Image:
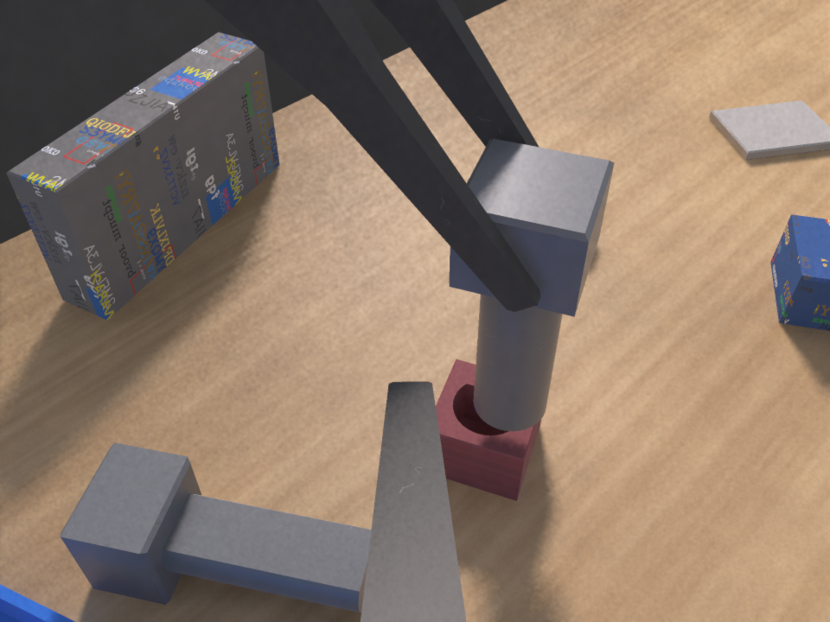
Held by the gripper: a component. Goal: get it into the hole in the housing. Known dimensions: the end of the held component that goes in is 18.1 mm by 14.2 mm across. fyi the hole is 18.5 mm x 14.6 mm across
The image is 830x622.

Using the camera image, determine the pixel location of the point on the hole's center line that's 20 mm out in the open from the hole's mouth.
(493, 356)
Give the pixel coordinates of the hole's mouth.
(488, 406)
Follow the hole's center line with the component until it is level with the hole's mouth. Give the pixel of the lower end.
(507, 420)
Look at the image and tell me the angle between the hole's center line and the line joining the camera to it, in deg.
38
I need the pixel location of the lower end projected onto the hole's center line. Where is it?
(490, 386)
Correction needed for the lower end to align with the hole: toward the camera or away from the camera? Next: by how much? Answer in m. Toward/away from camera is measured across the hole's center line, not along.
0.004 m away
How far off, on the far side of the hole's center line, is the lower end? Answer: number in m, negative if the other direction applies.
-0.004
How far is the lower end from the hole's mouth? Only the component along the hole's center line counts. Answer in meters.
0.008 m
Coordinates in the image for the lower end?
(509, 401)
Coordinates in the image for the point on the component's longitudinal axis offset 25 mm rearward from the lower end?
(517, 333)
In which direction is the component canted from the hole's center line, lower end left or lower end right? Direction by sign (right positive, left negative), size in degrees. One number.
1
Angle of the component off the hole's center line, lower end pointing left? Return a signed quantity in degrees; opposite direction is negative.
-1
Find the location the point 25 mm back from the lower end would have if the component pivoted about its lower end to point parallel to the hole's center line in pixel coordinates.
(519, 333)
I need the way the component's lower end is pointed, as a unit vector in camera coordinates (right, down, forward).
[0.02, 0.70, 0.71]
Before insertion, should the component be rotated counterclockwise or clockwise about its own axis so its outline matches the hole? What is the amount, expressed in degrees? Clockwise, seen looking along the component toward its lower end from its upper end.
0°
